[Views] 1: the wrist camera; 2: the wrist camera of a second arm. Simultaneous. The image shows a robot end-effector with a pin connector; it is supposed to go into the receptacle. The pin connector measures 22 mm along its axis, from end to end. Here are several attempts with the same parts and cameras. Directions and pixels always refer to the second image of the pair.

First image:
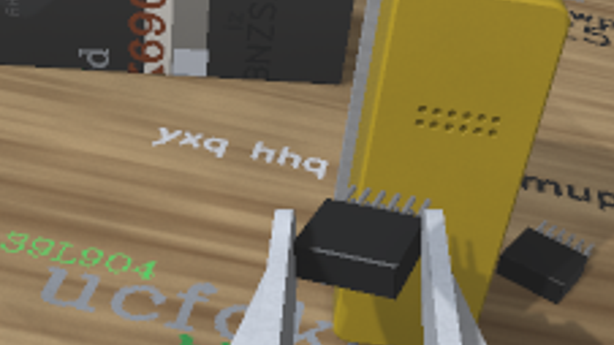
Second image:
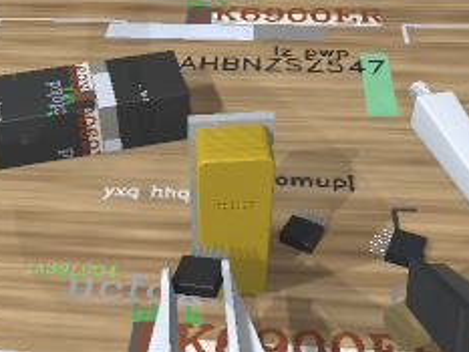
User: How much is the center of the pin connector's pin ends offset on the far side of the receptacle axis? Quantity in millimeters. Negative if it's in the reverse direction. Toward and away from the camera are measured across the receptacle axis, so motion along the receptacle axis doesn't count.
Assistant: 8.0
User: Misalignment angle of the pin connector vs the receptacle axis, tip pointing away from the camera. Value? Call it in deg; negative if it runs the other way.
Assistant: 3
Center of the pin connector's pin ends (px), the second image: [210, 248]
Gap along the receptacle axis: 13.1 mm

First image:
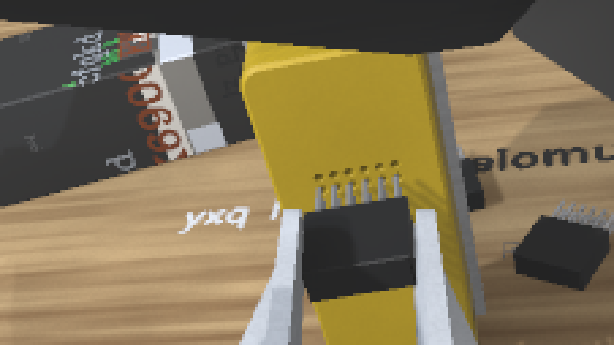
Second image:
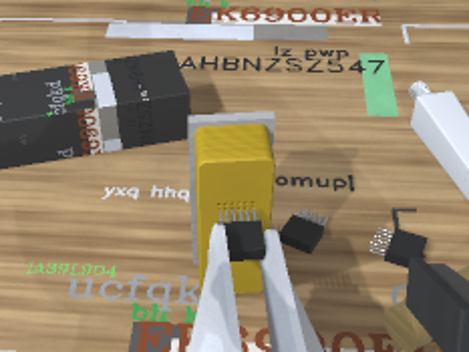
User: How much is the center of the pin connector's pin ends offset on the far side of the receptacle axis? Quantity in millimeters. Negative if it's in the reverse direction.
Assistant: 0.0
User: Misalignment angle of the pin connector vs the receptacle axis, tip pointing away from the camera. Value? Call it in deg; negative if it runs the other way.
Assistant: 0
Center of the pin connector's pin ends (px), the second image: [237, 212]
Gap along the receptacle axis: 3.6 mm

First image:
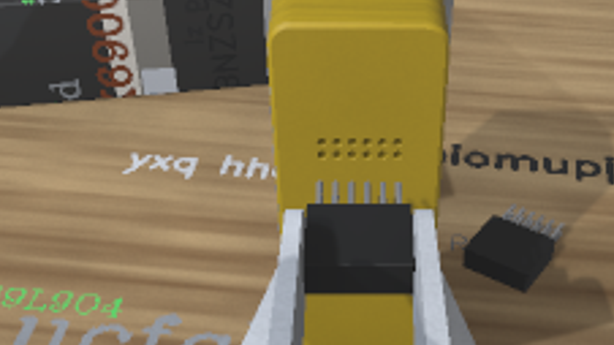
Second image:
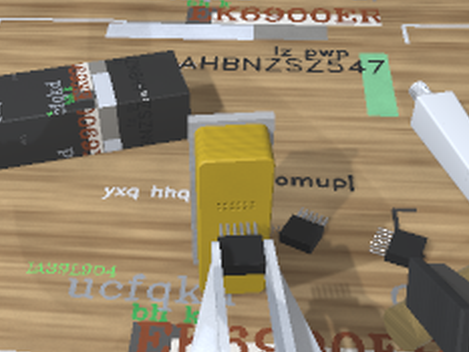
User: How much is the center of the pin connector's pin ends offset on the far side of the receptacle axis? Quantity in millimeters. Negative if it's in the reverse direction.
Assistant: 1.5
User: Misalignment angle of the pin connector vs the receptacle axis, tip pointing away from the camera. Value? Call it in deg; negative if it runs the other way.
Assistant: 1
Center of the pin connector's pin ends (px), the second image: [237, 226]
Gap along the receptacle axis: 9.3 mm

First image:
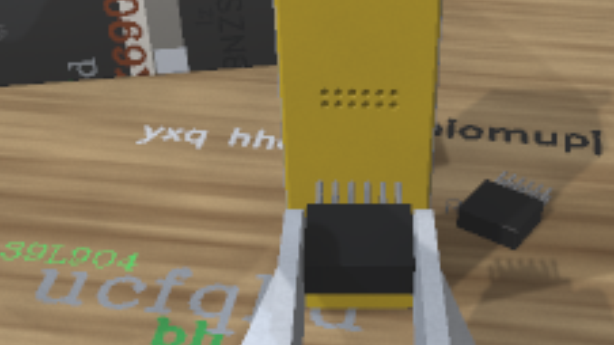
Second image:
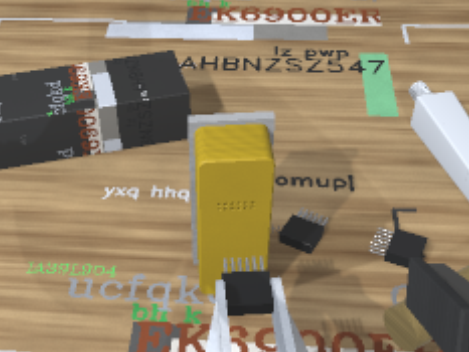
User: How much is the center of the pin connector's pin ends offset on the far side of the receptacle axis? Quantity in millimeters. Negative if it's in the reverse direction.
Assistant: 0.0
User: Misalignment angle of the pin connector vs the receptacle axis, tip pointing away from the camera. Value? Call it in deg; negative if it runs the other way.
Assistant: 0
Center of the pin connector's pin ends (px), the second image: [242, 260]
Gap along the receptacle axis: 27.9 mm

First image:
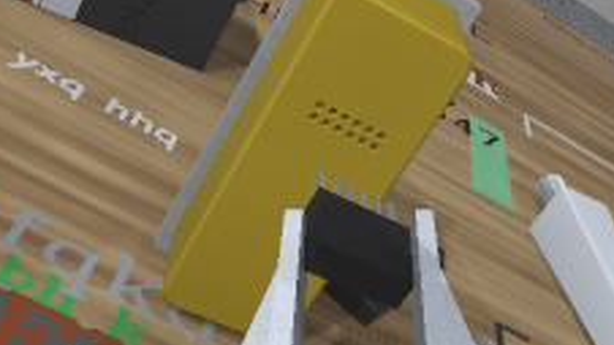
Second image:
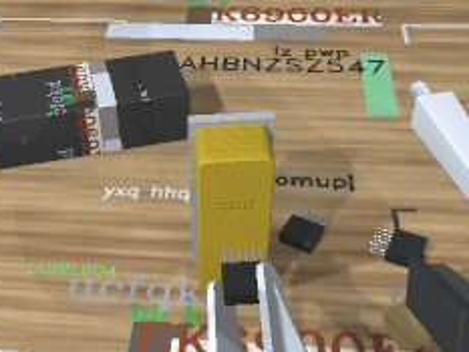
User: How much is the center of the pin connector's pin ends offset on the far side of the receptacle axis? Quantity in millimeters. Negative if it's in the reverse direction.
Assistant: 0.0
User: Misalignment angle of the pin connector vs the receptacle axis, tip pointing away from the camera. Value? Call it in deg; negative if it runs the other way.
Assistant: 0
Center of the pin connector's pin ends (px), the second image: [241, 251]
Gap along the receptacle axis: 23.5 mm

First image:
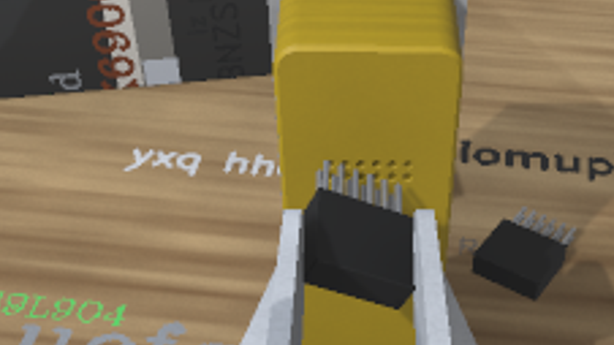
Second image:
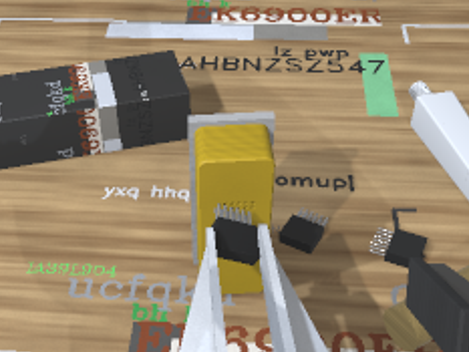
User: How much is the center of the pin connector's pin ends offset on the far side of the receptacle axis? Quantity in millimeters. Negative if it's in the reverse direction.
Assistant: -0.4
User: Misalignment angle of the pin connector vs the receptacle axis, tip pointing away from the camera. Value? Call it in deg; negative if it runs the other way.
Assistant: -6
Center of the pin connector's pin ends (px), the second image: [232, 210]
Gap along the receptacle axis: 2.4 mm
